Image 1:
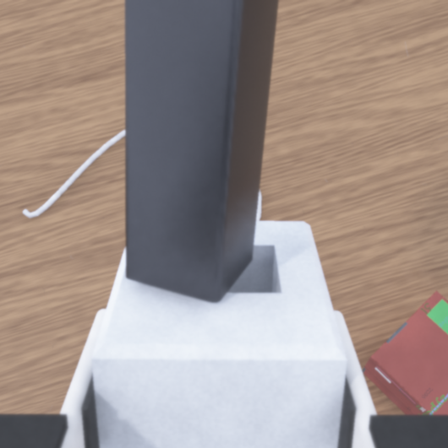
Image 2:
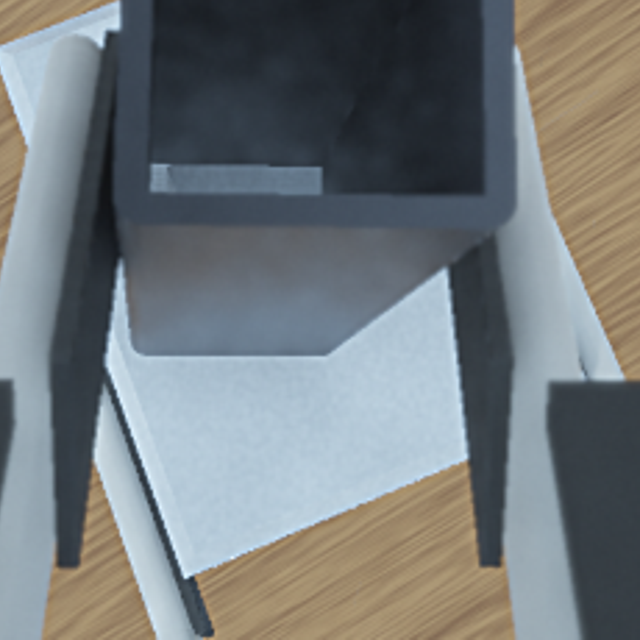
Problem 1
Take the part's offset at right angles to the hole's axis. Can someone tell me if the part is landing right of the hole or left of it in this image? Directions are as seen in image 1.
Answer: It's landing left of it.
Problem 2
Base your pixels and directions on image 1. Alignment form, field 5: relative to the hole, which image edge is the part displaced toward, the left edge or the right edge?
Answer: Left edge
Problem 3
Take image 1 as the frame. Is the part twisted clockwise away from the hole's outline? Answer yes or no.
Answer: Yes
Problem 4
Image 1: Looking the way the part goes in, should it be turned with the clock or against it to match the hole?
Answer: Against it
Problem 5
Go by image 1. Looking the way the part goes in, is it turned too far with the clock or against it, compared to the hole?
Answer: With it
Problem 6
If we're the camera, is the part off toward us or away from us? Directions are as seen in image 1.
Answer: toward us
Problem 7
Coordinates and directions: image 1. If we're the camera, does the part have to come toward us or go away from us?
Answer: away from us
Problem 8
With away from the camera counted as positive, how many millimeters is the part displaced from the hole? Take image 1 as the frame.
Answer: -3 mm
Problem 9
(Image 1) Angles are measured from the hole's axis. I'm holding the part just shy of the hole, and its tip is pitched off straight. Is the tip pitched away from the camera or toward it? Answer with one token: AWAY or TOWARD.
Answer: AWAY
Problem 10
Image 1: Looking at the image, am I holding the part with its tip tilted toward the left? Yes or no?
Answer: Yes
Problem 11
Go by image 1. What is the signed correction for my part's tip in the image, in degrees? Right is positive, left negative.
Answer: 3°
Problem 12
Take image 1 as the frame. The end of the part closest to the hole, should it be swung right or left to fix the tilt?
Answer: It should be swung right.
